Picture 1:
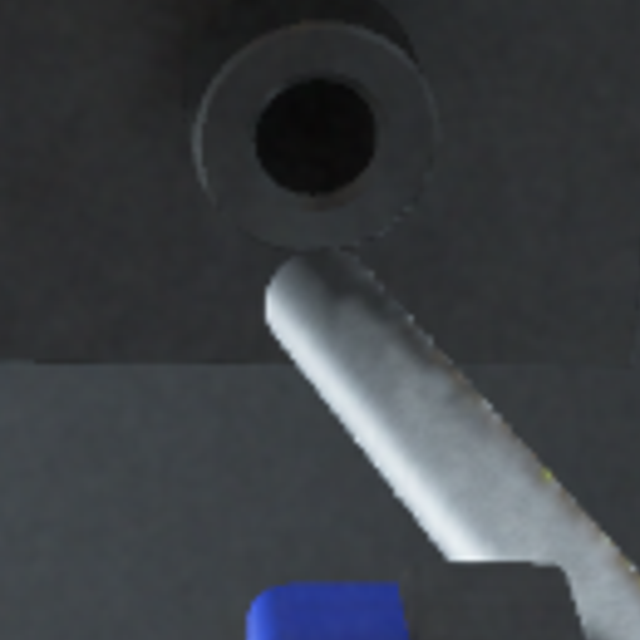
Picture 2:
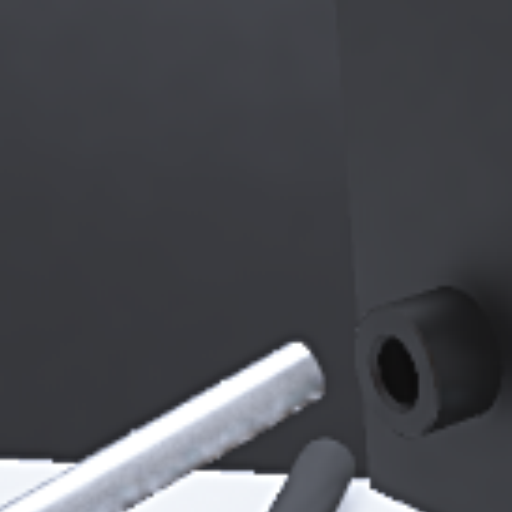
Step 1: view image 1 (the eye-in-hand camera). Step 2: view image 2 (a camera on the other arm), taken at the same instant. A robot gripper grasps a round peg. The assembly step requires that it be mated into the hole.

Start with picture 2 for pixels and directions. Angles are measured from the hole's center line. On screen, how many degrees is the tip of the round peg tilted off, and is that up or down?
10°, up
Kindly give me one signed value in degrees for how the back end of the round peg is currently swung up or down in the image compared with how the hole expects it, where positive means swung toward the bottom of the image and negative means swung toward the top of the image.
+10°
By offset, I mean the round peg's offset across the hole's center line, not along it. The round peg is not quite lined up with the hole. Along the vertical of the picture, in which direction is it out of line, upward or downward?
Upward
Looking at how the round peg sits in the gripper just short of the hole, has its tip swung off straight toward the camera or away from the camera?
Its tip has swung 4° toward the camera.
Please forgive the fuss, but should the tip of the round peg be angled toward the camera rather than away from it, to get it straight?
No
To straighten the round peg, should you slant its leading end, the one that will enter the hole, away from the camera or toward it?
away
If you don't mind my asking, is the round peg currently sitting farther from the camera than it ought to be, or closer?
farther
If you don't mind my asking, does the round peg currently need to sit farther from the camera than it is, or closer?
closer
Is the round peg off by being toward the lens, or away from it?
Away from the lens, 7 mm.
